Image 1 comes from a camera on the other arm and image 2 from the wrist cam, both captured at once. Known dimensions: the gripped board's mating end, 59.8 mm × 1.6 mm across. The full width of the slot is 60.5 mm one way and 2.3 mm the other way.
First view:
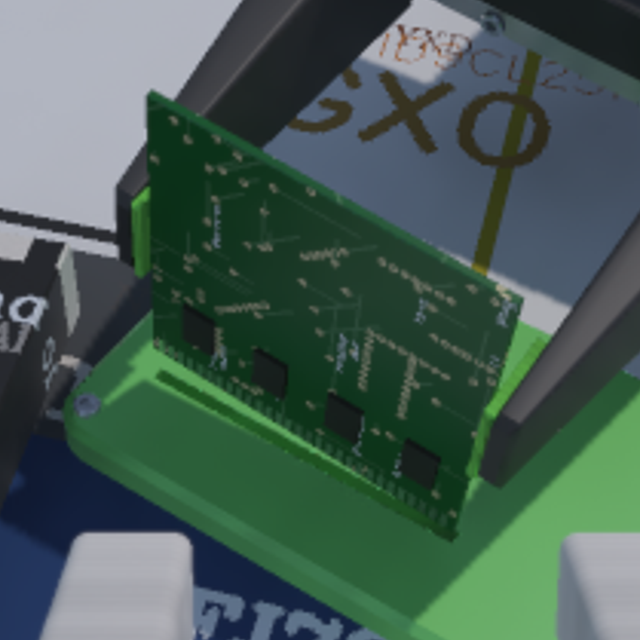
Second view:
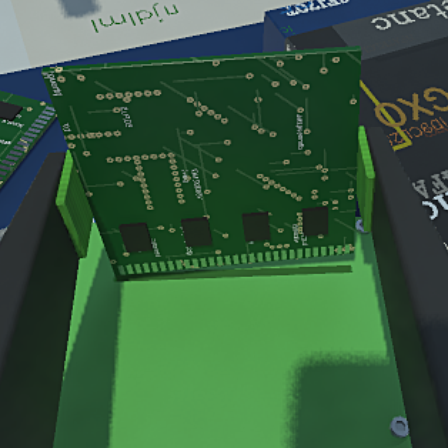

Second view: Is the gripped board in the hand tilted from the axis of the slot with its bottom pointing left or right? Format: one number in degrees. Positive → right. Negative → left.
+6
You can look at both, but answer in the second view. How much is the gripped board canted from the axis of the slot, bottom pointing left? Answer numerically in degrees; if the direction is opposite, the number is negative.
-6
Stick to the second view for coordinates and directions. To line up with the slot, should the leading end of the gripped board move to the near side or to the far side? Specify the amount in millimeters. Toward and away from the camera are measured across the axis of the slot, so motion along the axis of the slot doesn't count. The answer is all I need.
0.0 mm
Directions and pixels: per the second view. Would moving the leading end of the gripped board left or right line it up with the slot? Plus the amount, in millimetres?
0.0 mm
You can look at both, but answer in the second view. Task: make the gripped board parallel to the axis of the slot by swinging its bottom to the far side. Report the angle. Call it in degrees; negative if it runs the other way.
+4
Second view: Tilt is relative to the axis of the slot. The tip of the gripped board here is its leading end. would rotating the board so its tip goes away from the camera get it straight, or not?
yes
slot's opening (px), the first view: [300, 451]
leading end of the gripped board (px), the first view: [301, 434]
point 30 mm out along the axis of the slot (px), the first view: [303, 335]
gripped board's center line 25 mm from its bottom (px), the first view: [310, 350]
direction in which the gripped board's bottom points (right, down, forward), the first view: [-0.06, 0.57, 0.82]
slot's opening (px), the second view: [236, 272]
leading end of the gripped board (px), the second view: [236, 262]
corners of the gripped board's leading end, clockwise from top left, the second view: [119, 270], [349, 249], [350, 254], [119, 275]
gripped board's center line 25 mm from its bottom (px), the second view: [225, 195]
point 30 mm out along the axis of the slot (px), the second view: [237, 199]
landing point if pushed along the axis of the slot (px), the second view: [236, 272]
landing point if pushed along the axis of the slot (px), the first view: [300, 451]
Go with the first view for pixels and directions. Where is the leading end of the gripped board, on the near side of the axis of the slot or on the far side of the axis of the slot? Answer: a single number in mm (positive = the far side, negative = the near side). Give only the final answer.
0.0
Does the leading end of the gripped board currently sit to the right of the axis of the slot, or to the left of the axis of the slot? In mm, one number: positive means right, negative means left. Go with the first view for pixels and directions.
0.0
